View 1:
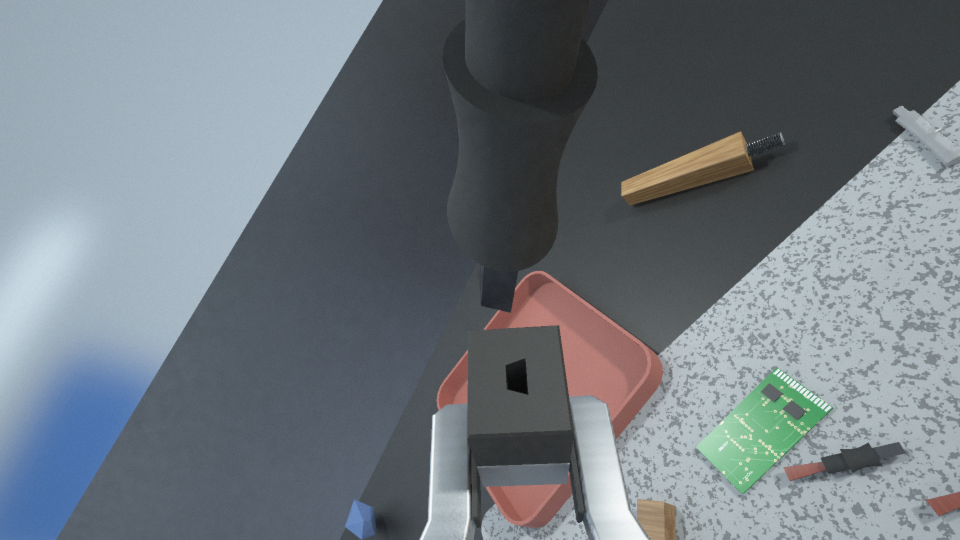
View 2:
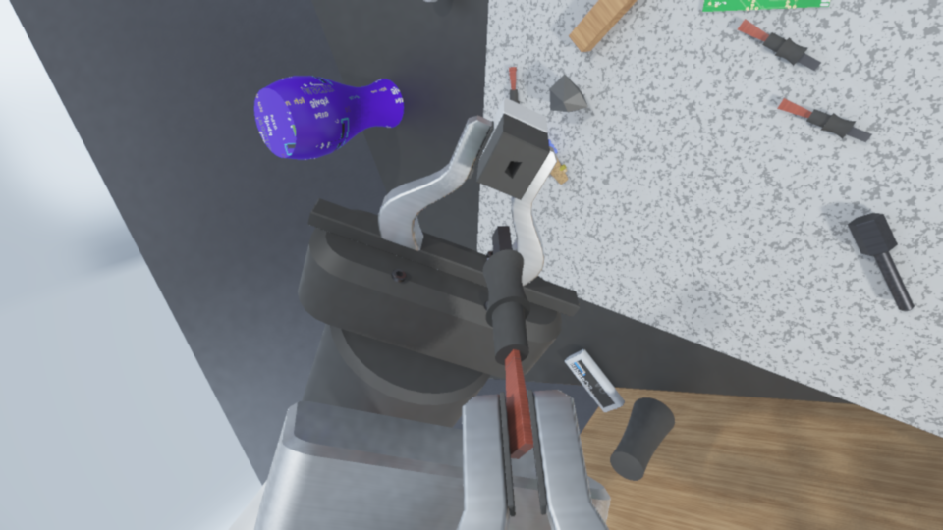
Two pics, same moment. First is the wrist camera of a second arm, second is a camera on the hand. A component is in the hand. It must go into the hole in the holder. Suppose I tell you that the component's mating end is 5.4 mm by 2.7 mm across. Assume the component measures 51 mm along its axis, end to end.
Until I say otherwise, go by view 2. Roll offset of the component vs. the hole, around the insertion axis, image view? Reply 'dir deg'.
ccw 3
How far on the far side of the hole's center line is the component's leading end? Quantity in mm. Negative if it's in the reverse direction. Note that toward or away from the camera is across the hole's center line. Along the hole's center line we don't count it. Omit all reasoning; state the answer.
3
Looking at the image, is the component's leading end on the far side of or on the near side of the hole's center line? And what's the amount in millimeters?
far side, 3 mm
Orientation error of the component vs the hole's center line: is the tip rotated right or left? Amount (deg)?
left, 5 degrees
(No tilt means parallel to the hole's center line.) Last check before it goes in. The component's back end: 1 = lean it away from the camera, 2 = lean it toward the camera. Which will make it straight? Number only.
2
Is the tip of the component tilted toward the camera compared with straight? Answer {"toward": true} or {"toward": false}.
{"toward": true}
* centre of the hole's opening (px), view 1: [516, 376]
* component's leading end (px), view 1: [493, 290]
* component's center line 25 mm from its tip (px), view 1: [521, 35]
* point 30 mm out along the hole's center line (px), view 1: [503, 229]
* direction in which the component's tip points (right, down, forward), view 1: [-0.03, 0.58, 0.81]
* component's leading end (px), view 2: [499, 232]
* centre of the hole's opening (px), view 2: [512, 168]
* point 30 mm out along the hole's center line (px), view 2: [511, 235]
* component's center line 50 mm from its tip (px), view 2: [520, 442]
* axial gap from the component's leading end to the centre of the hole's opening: 25 mm
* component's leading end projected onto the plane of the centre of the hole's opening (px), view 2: [501, 176]
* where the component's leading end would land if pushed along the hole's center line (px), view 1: [507, 400]
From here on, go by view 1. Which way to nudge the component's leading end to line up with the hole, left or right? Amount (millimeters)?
right, 2 mm
